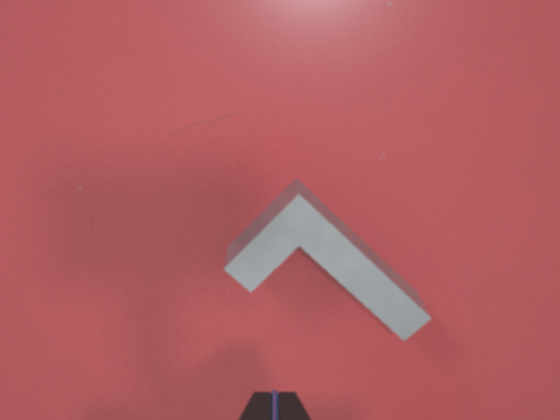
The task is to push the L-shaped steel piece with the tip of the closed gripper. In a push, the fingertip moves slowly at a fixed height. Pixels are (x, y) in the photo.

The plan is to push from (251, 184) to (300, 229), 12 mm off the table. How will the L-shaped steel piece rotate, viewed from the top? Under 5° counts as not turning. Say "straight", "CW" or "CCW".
straight
